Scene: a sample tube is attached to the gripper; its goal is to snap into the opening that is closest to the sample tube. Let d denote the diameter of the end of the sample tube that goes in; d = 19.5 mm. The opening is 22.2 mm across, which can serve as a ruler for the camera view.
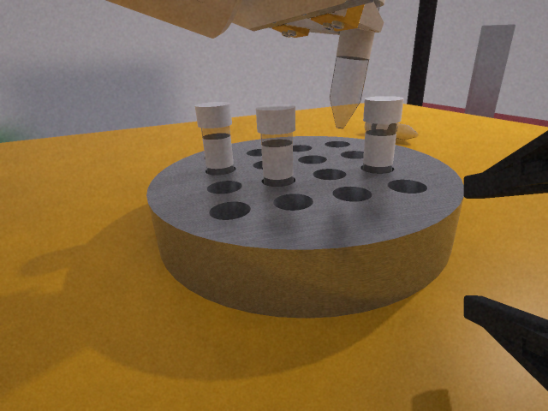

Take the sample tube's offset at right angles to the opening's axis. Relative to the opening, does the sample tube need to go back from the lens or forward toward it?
Forward toward the lens, 4.1 mm.

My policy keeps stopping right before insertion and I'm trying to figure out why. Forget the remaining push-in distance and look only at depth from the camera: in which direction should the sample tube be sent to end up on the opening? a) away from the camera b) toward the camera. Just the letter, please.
b

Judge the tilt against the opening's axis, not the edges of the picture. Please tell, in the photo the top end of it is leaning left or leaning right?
right

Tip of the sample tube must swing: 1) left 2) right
2

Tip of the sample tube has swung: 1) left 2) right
1

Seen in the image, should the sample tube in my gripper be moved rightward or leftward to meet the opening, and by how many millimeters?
Leftward, 5.7 mm

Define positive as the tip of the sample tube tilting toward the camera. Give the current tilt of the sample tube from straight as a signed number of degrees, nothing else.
5.5

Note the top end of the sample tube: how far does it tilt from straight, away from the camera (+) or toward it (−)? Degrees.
5.5°
